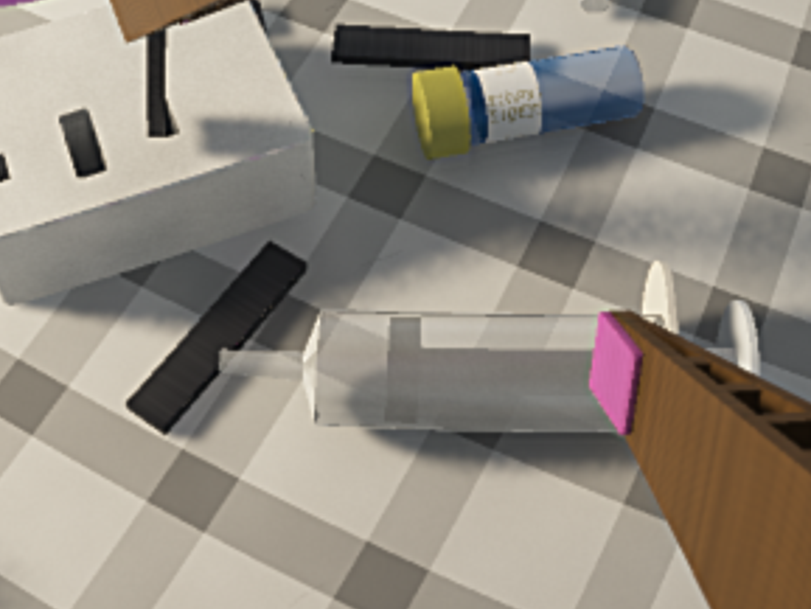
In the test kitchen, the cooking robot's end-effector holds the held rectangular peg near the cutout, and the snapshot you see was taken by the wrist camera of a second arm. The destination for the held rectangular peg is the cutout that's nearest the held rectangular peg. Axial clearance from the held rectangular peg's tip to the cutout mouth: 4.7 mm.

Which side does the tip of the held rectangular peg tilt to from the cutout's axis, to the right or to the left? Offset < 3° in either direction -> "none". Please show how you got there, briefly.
Tip at (155, 118)
20 mm back along its center line: (155, 52)
If it were straight, that would be at (141, 55)
The difference has a component of 14.2 px to the right
At about 5.1 px/mm, that's 14.2 / 5.1 = 2.8 mm
Its top leans asin(2.8 / 20) = 8° that way, so its tip points to the left
So: Left

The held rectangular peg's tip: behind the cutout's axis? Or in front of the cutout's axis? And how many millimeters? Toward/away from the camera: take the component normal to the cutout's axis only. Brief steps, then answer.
Tip at (155, 118), cutout at (164, 117)
Gap along the axis ≈ 4.7 mm
Pushed straight in, it lands at (158, 132)
Its miss has a component of 13.2 px toward the viewer
Scale that way ≈ 3.69 px/mm
Offset = 13.2 / 3.69 = 3.6 mm
So: 3.6 mm in front

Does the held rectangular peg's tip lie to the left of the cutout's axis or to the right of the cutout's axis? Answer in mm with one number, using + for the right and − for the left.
-1.9

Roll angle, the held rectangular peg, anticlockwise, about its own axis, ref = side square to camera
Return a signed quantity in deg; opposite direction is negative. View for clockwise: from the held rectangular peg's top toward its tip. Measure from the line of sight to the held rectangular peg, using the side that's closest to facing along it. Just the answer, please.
3

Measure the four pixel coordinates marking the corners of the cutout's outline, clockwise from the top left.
(148, 102), (166, 96), (180, 133), (162, 139)

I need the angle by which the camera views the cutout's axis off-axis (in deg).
39

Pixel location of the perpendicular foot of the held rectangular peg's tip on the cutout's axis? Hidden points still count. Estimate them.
(161, 103)
